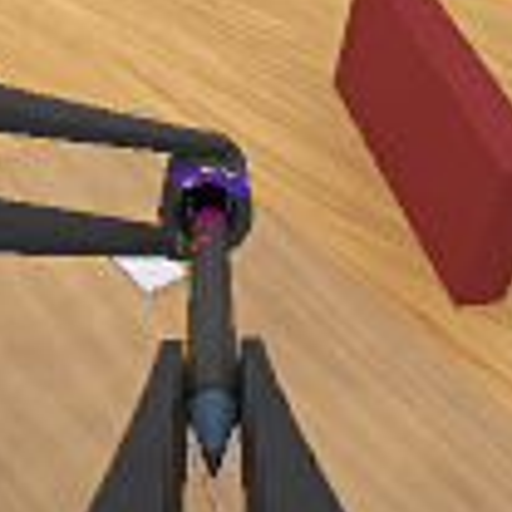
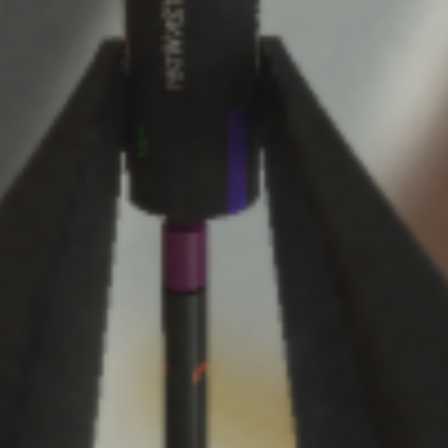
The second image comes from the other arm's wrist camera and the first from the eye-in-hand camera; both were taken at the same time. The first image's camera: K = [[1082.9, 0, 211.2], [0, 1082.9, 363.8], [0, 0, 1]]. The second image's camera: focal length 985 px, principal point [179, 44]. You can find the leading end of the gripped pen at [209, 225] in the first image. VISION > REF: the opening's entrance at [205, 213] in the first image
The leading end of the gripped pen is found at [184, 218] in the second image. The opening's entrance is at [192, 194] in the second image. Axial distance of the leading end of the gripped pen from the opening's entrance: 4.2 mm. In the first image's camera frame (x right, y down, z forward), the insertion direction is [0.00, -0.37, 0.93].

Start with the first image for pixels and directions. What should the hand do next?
It's lined up and straight, so guide it straight in.
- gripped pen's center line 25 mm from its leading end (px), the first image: [209, 259]
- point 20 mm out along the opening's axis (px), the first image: [205, 238]
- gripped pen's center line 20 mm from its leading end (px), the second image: [185, 337]
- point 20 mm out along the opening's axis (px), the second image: [194, 316]
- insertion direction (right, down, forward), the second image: [-0.01, -0.98, -0.22]
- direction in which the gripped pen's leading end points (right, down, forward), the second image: [-0.01, -0.97, -0.23]
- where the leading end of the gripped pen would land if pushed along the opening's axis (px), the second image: [184, 192]
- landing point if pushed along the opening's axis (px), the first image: [209, 220]
